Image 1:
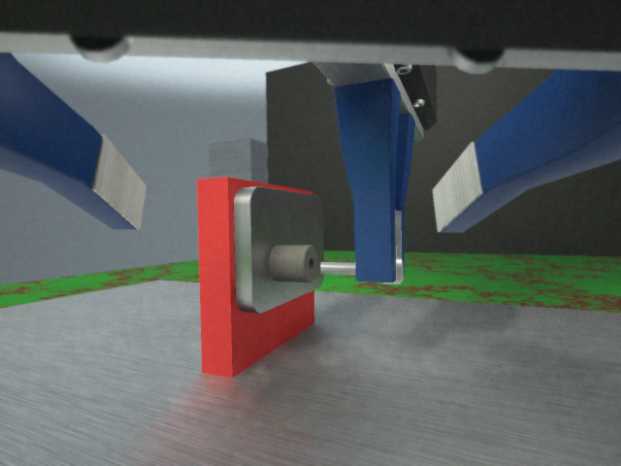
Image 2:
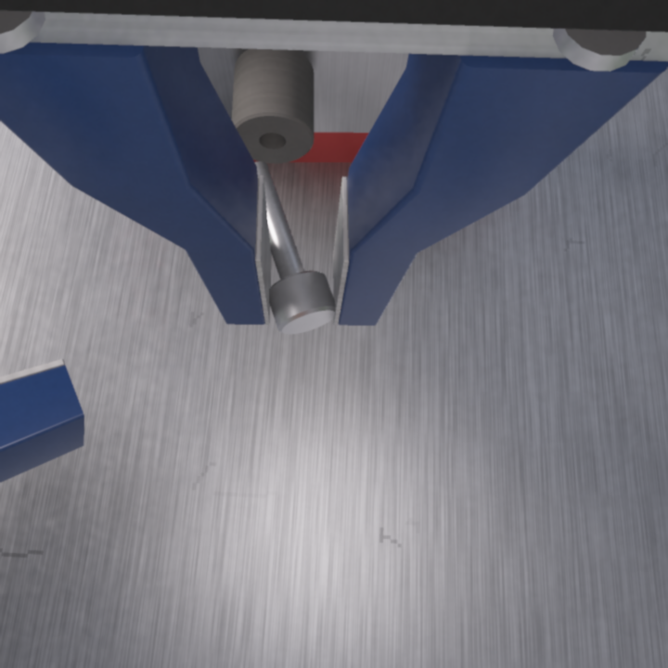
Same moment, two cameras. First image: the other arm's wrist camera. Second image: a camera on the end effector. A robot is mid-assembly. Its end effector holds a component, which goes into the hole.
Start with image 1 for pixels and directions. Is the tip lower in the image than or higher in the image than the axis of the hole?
Lower
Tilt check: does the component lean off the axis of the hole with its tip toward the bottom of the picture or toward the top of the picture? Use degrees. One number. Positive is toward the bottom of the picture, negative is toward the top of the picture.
0
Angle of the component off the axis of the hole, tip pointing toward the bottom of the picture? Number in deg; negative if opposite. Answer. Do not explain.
0
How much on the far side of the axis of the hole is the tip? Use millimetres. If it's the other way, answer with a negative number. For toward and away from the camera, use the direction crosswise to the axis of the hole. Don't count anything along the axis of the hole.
-2.6
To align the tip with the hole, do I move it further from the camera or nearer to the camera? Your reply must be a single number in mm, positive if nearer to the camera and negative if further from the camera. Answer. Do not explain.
-2.6
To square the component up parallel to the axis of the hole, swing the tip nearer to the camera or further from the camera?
Further
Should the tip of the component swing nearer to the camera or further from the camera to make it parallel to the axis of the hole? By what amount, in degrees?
19° further
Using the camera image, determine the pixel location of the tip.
(320, 267)
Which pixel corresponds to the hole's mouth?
(311, 264)
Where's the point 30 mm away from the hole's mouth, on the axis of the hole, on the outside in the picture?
(392, 266)
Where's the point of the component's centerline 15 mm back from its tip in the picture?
(363, 269)
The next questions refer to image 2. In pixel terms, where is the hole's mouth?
(272, 141)
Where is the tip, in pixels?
(255, 169)
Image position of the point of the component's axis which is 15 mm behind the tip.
(283, 247)
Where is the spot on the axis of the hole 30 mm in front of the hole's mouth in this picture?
(268, 307)
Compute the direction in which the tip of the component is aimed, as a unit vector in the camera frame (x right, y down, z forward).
[-0.32, -0.91, 0.26]
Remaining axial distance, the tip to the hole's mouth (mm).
4.9 mm
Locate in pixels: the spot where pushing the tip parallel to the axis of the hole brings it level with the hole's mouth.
(256, 144)
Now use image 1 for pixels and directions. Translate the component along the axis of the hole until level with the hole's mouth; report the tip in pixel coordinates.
(308, 267)
